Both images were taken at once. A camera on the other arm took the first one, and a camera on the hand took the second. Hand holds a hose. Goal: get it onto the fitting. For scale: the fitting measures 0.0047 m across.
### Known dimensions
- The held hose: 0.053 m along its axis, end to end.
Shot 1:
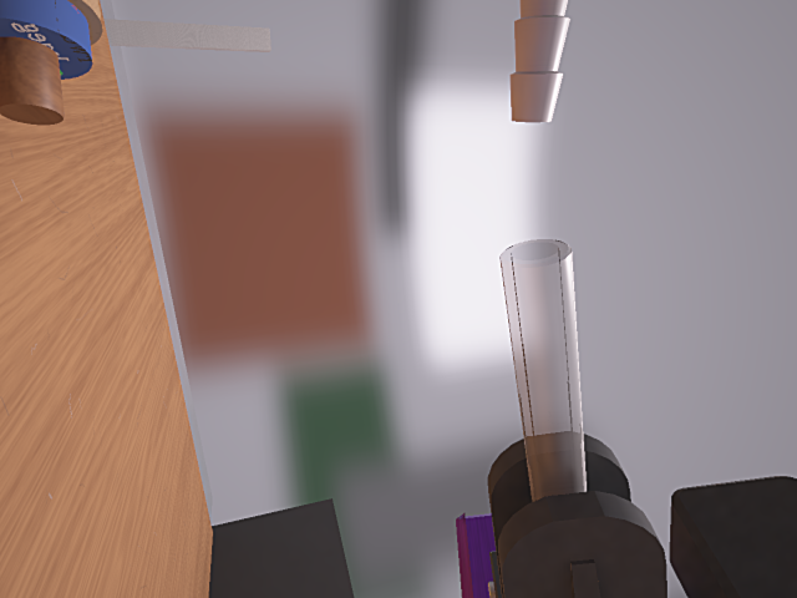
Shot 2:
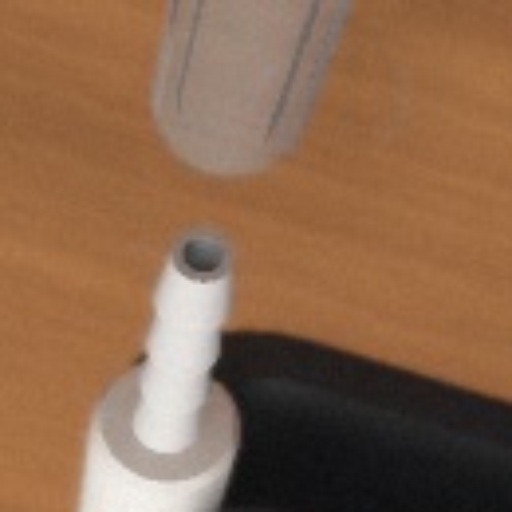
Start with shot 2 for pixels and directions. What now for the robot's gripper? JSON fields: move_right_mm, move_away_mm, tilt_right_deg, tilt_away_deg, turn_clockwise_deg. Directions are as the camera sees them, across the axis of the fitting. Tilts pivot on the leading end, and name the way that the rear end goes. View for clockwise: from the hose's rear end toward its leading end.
{"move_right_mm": 0.3, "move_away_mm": 2.1, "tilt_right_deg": -3, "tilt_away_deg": 11, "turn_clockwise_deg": 0}
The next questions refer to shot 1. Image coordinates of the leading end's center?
[534, 250]
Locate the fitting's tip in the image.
[531, 120]
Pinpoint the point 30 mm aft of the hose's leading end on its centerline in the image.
[554, 454]
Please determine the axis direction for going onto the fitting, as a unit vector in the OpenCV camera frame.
[-0.01, -0.90, -0.43]
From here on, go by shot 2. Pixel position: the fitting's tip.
[202, 254]
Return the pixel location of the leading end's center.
[229, 101]
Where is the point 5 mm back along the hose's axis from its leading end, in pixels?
[249, 33]
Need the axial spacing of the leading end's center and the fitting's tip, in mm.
13 mm
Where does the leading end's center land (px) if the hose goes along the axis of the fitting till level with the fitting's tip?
[190, 285]
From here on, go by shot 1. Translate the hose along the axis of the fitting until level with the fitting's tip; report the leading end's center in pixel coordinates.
[550, 119]
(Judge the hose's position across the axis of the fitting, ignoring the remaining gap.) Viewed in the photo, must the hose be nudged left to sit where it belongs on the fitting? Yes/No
Yes
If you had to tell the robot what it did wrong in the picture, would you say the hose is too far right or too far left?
I'd say it's too far right.
